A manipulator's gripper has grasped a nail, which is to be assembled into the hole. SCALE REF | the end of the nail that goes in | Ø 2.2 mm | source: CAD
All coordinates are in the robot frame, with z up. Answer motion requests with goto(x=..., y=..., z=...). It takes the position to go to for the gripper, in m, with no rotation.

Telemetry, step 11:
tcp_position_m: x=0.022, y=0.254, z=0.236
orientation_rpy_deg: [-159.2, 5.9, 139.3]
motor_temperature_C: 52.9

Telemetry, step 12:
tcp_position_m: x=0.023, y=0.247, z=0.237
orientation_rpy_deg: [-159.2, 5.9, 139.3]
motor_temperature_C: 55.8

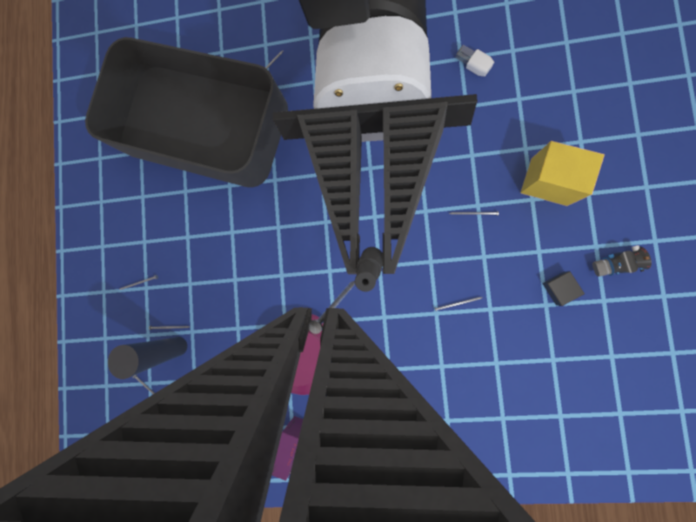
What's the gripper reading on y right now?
0.247 m

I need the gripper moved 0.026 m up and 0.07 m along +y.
goto(x=0.023, y=0.317, z=0.263)

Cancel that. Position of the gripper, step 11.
x=0.022, y=0.254, z=0.236
